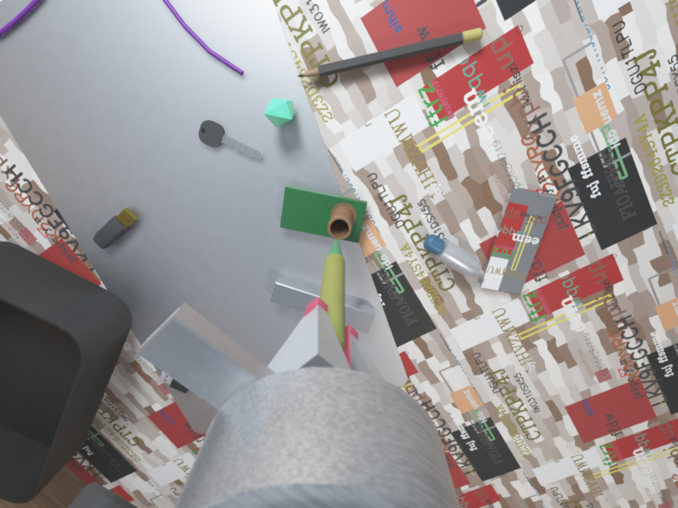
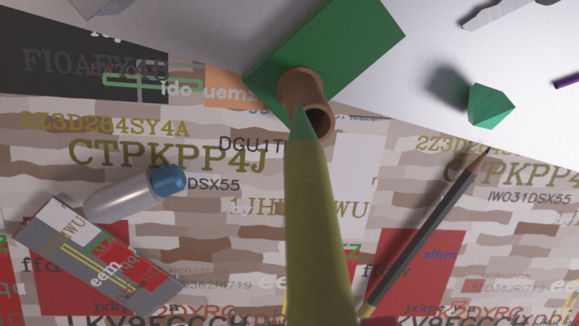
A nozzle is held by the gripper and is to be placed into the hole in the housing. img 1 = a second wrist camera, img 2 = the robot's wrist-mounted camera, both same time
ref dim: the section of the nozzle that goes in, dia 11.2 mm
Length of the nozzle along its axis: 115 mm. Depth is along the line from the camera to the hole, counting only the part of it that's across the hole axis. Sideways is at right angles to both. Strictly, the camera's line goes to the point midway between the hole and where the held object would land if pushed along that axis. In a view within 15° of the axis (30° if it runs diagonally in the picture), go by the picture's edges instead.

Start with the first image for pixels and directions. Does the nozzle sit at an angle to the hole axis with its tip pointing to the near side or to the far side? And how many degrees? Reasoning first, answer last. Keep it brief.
Tip at [336, 240]
50 mm back along its center line: [334, 272]
If it were straight, that would be at [328, 267]
The difference has a component of 3.1 px to the far side
At about 1.7 px/mm, that's 3.1 / 1.7 = 1.8 mm
Its rear end leans asin(1.8 / 50) = 2° that way, so its tip points to the near side
Answer: 2° to the near side

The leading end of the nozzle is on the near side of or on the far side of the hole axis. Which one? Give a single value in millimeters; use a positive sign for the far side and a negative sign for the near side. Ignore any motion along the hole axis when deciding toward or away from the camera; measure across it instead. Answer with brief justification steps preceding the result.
The first image: tip at [336, 240], hole at [339, 228]
The second image: tip at [298, 107], hole at [313, 124]
Let g be the gap along the axis, d the offset away from the first image's camera, and s the offset to the right in the first image
s ≈ 0.5 mm
In the first image it looks 8.7 mm out along the axis: 0.27 g + 0.96 d = 8.7
In the second image it looks -7.6 mm out along the axis: 0.43 g - 0.88 d + 0.21 s = -7.6
Solving: g = 0.4 mm, d = 9.0 mm
Answer: +9.0

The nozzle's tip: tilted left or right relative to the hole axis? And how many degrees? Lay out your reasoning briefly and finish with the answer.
Tip at [336, 240]
50 mm back along its center line: [334, 272]
If it were straight, that would be at [328, 267]
The difference has a component of 7.3 px right
At about 1.84 px/mm, that's 7.3 / 1.84 = 4.0 mm
Its rear end leans asin(4.0 / 50) = 5° that way, so its tip points left
Answer: 5° left

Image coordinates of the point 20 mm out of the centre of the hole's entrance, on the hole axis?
[336, 236]

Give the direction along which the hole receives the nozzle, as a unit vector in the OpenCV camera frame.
[0.07, -0.32, 0.95]

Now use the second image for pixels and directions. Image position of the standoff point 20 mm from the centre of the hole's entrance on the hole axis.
[323, 149]

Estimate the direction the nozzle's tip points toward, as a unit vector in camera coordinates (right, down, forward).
[-0.02, -0.49, 0.87]

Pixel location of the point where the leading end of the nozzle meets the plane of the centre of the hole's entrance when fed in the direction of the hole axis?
[298, 106]

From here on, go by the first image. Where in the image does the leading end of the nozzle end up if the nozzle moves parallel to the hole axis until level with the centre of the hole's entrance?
[336, 240]
